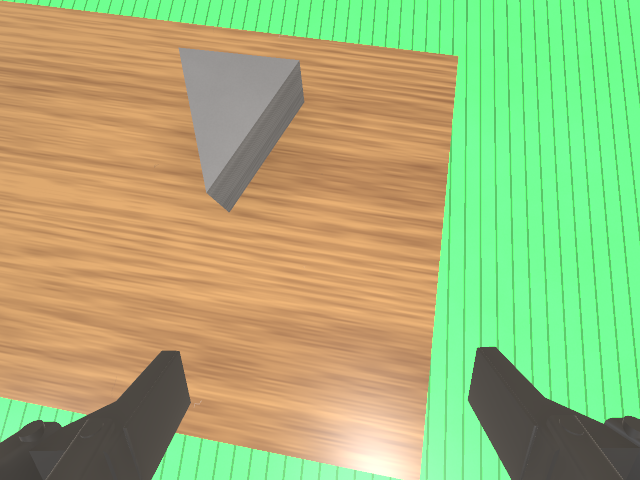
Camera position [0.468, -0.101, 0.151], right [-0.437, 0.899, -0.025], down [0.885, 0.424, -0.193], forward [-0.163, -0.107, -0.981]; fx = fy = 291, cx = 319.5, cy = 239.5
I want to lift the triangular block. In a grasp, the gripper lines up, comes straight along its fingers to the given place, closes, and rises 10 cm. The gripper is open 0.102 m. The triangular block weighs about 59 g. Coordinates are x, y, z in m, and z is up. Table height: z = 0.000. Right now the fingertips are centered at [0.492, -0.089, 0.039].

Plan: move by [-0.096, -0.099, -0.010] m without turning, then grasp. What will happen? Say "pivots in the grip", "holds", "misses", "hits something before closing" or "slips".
slips

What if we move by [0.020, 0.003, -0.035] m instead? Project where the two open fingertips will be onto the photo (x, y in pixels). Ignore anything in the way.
[204, 400] and [424, 398]

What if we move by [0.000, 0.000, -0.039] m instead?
[223, 355] and [432, 353]
